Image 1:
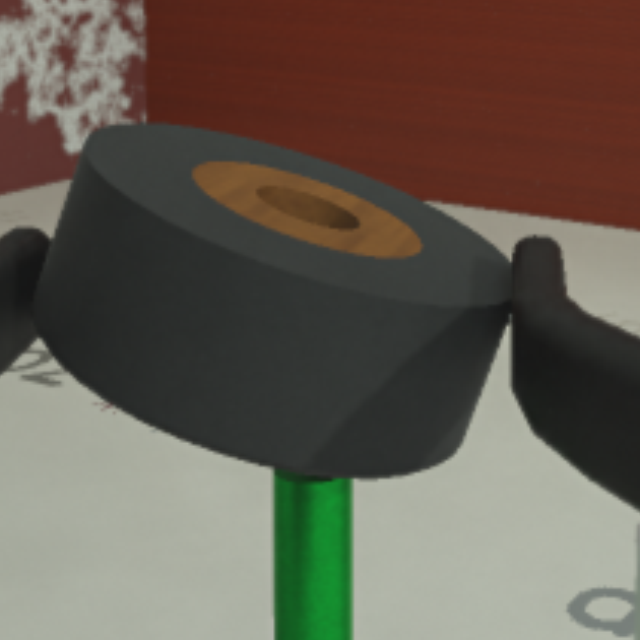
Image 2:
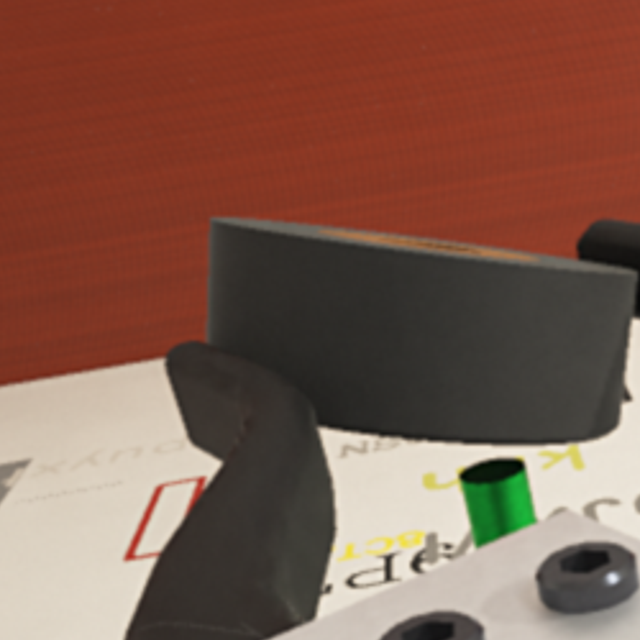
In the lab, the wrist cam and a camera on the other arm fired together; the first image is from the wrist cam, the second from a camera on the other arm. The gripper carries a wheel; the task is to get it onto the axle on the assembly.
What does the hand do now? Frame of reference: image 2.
Swing the wheel's rear end 17° left and 9° towards the camera, pivoting on its bottom. Shift the wheel 0.0059 m right and 0.0011 m away from the camera. Then guide it straight on.
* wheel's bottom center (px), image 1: (252, 368)
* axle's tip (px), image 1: (312, 467)
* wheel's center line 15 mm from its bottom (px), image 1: (304, 219)
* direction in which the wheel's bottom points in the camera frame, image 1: [-0.34, 0.93, 0.14]
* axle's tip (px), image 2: (492, 470)
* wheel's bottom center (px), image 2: (419, 407)
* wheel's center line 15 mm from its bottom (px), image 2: (430, 257)
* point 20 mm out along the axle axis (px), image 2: (452, 286)
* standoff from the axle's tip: 0.0088 m
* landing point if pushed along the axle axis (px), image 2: (438, 485)
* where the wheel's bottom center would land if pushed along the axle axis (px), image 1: (253, 459)
